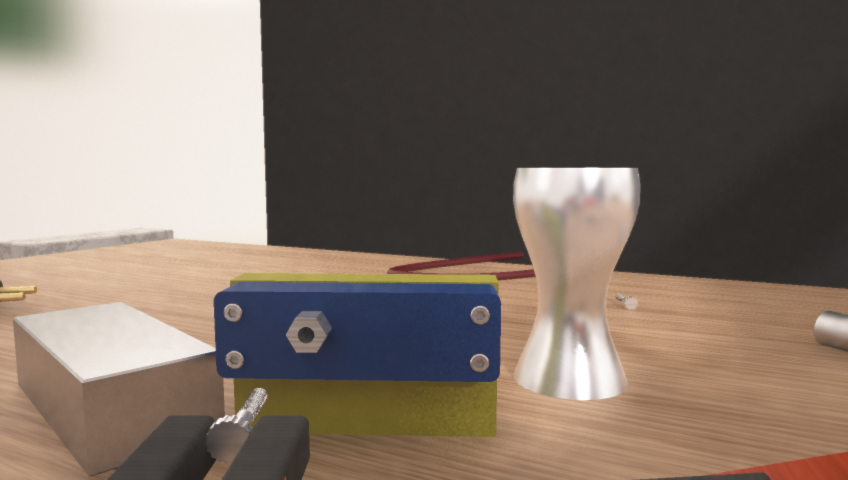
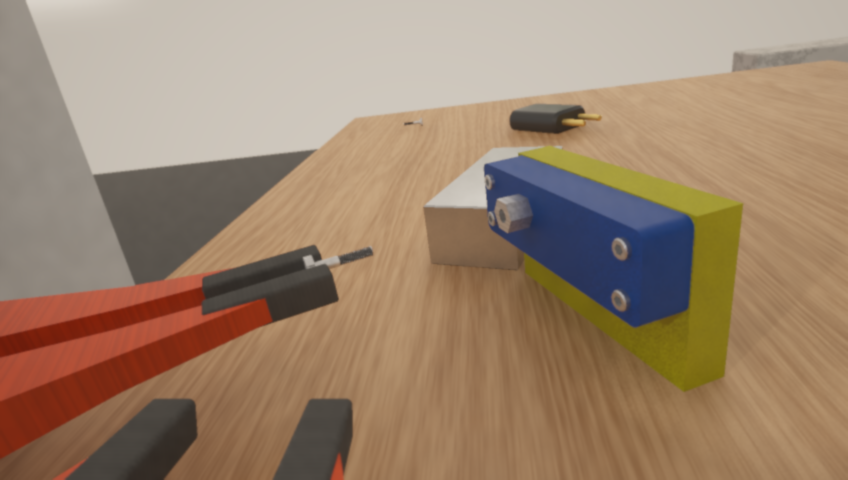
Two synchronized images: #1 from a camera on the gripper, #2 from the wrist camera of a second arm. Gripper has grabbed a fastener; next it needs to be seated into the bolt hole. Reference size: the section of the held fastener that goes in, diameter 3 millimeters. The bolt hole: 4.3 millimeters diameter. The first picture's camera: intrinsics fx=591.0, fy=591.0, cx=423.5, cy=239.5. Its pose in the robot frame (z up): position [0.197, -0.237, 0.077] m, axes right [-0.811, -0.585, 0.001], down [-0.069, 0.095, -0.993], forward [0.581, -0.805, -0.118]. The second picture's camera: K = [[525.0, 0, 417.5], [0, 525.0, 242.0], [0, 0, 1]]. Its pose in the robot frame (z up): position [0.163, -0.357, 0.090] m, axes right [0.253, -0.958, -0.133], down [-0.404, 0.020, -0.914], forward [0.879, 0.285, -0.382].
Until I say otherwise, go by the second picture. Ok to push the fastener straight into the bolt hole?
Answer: No. Swing the fastener's back end 3 degrees toward the top of the picture, pivoting on its tip. Move the fastener 1 mm further from the camera. Then guide it straight in.
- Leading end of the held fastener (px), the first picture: [259, 395]
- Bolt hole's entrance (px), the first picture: [306, 335]
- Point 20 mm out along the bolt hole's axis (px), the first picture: [284, 360]
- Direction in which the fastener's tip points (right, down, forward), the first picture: [0.00, -0.15, 0.99]
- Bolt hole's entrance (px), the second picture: [502, 216]
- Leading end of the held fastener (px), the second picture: [371, 250]
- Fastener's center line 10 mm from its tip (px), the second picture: [336, 261]
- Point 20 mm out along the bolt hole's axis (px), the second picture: [438, 232]
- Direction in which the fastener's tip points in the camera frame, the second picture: [0.92, -0.28, 0.27]
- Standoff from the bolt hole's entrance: 40 mm
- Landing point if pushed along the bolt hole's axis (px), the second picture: [503, 217]
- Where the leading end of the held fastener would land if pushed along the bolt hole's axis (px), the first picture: [309, 335]
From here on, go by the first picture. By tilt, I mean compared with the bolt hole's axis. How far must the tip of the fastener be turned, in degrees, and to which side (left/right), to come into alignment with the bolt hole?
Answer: 2 degrees, right
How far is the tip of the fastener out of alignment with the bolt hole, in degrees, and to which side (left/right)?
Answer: 2 degrees, left
